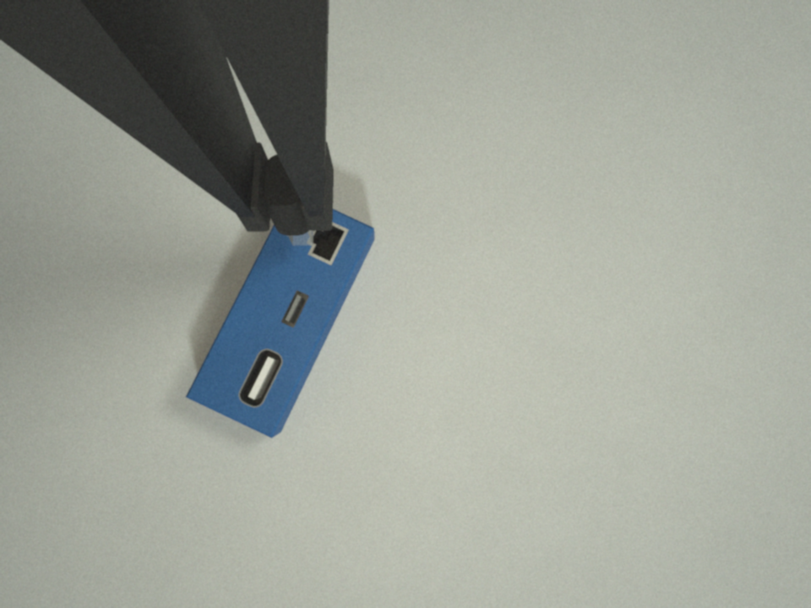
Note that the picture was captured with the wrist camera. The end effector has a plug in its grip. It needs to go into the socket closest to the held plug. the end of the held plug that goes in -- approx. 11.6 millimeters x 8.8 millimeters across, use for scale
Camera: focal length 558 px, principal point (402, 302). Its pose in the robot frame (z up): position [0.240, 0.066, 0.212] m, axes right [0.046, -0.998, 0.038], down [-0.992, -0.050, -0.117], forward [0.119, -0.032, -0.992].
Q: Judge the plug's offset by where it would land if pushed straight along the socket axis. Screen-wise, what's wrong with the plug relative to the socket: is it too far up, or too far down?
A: It's too far up on the screen.
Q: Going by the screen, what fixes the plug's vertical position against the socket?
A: Bring it lower
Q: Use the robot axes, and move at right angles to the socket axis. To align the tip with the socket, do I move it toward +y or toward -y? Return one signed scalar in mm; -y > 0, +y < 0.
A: 7.2
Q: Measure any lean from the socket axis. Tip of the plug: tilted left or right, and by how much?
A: Right by 3°
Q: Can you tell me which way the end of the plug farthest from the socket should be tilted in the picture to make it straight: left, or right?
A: Right
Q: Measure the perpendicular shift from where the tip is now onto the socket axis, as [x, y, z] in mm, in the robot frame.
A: [-1.2, -7.2, 0.0]
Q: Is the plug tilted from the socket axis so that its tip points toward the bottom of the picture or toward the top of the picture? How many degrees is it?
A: down, 11°
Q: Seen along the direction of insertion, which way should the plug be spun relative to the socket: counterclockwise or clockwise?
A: It should be spun clockwise.
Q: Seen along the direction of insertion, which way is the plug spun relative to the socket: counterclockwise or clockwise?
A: It's spun counterclockwise.
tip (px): (303, 229)
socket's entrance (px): (328, 242)
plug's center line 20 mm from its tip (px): (291, 200)
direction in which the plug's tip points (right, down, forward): [0.01, 0.30, 0.95]
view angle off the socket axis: 14°
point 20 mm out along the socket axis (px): (322, 227)
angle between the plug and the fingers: 0°
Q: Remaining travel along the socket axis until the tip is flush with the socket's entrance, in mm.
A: Can't tell exactly when looking along the axis: roughly 8 to 29 mm. A side view would settle it.
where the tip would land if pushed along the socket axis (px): (308, 237)
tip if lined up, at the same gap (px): (325, 234)
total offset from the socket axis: 7.3 mm
